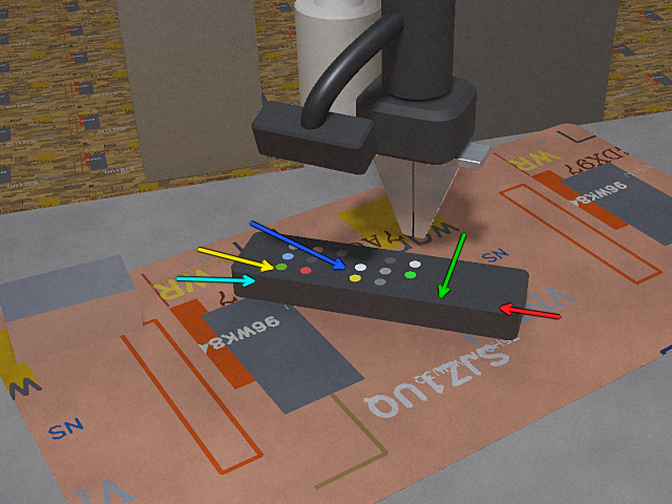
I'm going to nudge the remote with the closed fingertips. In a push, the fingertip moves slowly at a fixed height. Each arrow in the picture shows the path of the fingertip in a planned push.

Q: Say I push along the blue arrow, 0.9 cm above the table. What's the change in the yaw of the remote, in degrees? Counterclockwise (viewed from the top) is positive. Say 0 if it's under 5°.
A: 9
